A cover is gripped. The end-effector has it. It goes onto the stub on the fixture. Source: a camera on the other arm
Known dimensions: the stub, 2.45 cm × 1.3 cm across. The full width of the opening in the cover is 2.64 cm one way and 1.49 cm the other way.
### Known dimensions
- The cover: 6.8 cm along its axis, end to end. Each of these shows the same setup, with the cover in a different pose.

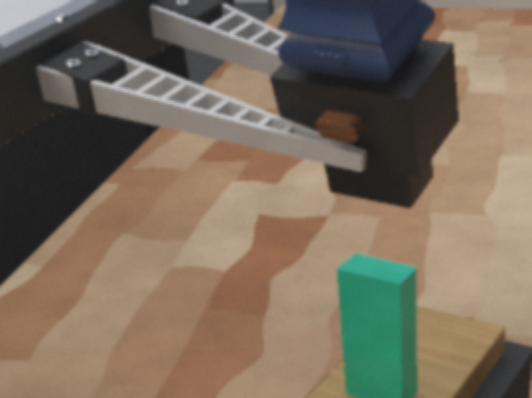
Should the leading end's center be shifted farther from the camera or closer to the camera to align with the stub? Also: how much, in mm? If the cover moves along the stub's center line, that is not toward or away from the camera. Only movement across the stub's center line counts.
1.3 mm farther
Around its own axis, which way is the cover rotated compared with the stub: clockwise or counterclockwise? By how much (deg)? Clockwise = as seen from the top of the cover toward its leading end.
0°
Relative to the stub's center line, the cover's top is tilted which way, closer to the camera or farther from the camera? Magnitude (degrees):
13° closer
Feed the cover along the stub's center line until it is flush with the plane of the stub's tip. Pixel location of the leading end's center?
(384, 269)
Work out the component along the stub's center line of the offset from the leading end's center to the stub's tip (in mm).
29.8

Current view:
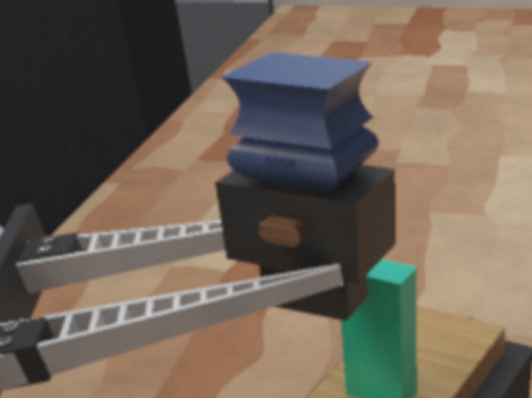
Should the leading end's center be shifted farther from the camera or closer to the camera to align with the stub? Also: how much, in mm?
23.0 mm farther
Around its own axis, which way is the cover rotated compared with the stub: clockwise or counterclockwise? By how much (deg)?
5° counterclockwise
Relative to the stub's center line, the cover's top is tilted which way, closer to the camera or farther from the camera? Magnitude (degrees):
2° farther
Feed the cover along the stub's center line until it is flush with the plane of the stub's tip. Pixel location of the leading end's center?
(316, 305)
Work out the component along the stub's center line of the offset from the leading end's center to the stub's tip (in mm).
1.8

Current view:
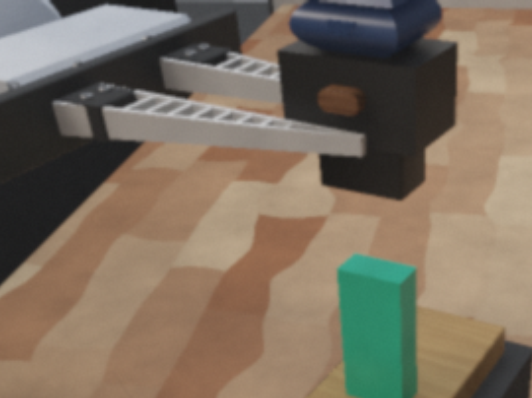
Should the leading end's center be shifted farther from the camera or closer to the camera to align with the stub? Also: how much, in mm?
0.0 mm
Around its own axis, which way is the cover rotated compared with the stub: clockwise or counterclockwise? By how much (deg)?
0°
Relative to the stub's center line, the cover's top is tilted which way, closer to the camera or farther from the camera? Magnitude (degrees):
0°
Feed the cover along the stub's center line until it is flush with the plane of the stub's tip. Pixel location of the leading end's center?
(376, 267)
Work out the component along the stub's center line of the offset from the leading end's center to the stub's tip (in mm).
29.6

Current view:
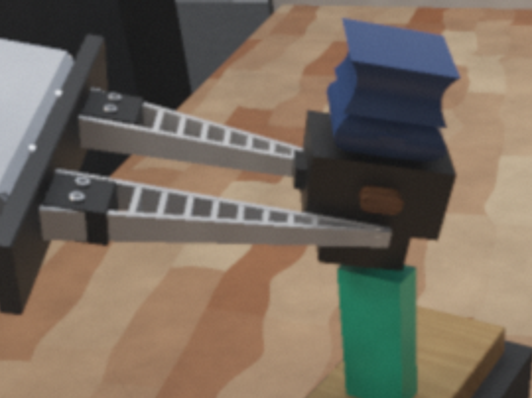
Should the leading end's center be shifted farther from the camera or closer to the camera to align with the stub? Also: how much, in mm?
3.7 mm closer
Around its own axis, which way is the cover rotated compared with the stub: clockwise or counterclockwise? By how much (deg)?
35° counterclockwise
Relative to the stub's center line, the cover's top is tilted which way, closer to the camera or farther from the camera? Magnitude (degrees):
7° closer
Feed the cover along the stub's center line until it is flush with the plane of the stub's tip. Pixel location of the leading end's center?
(359, 263)
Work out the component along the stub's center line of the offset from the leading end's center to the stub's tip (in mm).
4.2
